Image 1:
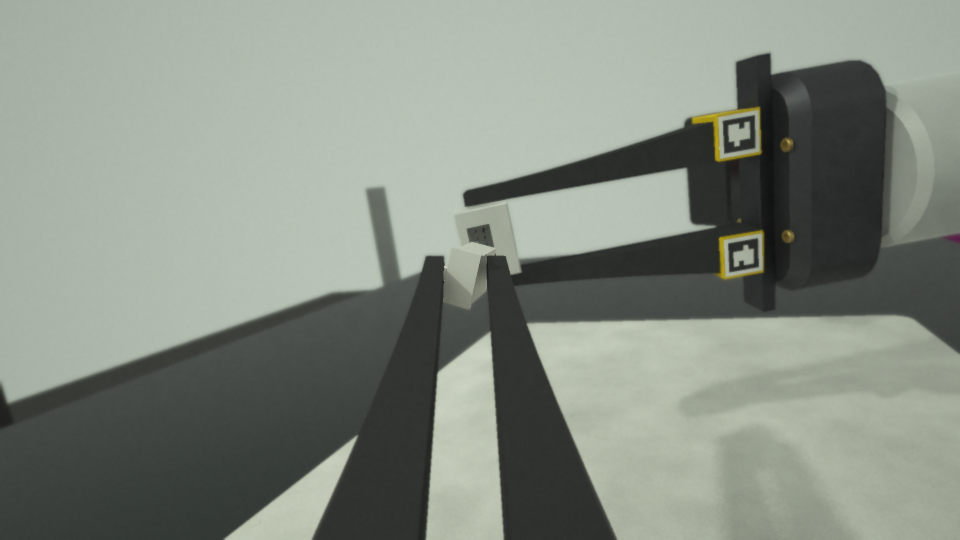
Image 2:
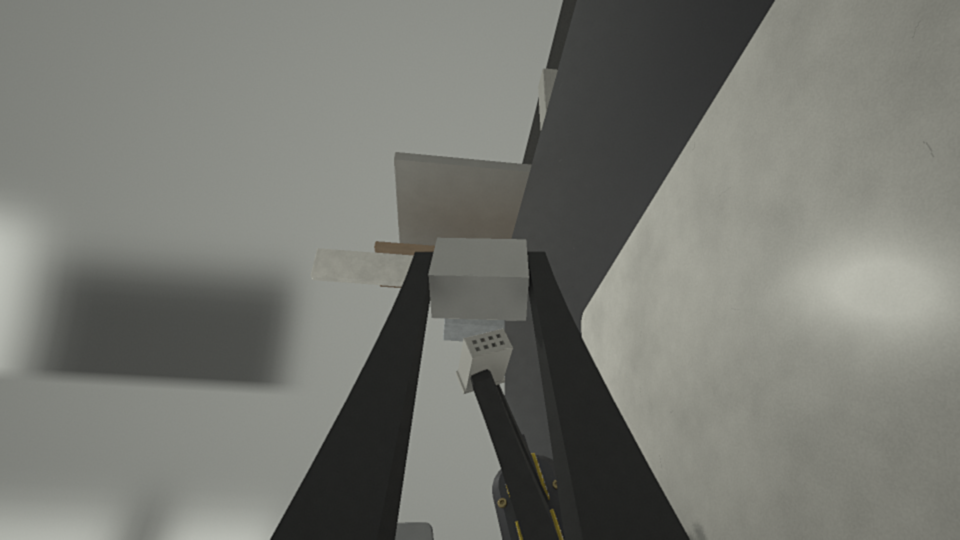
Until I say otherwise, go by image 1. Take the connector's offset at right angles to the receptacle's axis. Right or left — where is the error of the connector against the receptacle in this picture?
Left

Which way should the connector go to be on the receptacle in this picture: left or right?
right

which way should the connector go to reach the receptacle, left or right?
right

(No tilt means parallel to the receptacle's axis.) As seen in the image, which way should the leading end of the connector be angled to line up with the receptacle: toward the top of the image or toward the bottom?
top

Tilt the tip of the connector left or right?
Left

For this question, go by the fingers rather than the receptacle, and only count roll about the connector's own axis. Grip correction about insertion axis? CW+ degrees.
-12.6°

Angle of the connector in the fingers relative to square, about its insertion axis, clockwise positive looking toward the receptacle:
+12.6°

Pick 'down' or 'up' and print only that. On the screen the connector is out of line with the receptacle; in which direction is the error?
down

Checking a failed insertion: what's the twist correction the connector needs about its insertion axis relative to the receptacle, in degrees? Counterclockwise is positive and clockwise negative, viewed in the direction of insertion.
24.8°

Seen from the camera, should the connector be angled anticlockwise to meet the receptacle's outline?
Yes
